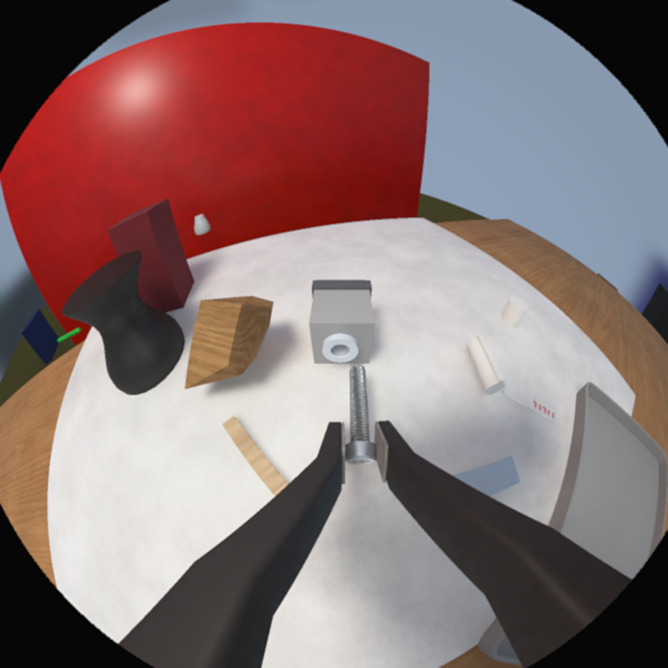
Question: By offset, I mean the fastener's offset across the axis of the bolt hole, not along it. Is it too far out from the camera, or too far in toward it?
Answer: Too far in toward the camera, 1.2 mm.
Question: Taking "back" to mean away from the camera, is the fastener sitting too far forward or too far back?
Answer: too far forward
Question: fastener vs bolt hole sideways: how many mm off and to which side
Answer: 8.2 mm, right
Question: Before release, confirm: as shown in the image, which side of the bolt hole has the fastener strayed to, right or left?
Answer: Right
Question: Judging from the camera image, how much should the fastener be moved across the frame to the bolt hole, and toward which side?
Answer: 8.2 mm toward the left
